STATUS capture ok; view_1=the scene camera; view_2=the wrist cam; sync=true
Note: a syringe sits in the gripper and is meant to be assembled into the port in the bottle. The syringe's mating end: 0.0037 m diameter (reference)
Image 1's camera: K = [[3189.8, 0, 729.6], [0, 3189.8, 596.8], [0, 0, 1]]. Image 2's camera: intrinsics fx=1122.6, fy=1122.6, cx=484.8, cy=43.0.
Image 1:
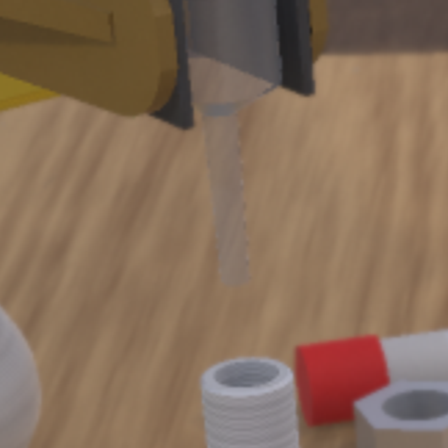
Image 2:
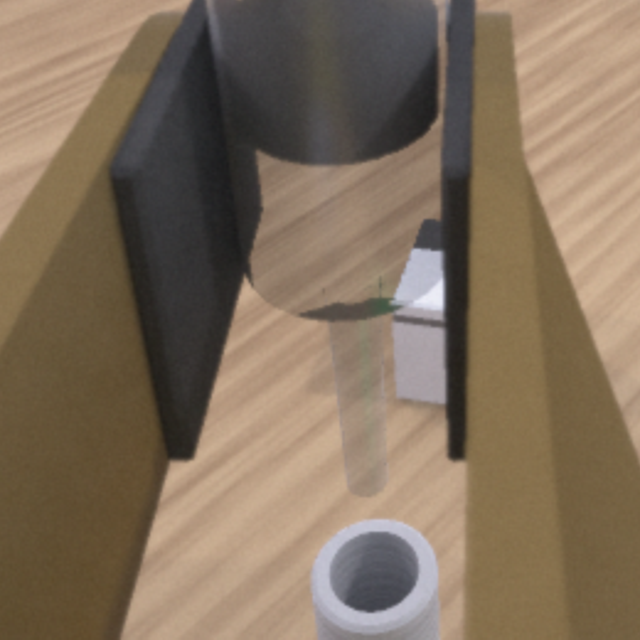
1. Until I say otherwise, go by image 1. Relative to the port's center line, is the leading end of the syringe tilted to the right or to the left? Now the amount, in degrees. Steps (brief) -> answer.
Leading end at (235, 280)
20 mm back along its center line: (218, 100)
If it were straight, that would be at (218, 100)
The difference has a component of 0.0 px to the right
At about 9.8 px/mm, that's 0.0 / 9.8 = 0.0 mm
Its tail end leans asin(0.0 / 20) = 0° that way
So: 0°
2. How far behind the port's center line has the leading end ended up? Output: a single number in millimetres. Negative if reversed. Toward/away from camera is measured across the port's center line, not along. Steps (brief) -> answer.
Image 1: leading end at (235, 280), port at (246, 374)
Image 2: leading end at (367, 480), port at (374, 570)
Let g be the gap along the axis, d the offset away from image 1's camera, and s the offset to the right in image 1
s ≈ -0.2 mm
In image 1 it looks 9.9 mm out along the axis: 0.92 g + 0.39 d = 9.9
In image 2 it looks 6.0 mm out along the axis: 0.58 g - 0.62 d + 0.53 s = 6.0
Solving: g = 10.7 mm, d = 0.2 mm
So: 0.2
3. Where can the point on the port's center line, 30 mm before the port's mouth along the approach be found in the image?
(220, 107)
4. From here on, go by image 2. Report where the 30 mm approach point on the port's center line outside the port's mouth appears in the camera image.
(351, 276)
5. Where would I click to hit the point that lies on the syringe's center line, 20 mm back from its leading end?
(351, 270)
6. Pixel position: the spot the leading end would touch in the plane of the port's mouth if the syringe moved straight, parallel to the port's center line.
(374, 573)
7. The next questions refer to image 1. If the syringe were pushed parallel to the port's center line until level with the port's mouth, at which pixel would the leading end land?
(244, 373)
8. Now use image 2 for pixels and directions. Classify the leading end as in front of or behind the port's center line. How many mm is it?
in front, 0.3 mm
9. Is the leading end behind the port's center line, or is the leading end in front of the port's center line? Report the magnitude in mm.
in front, 0.3 mm
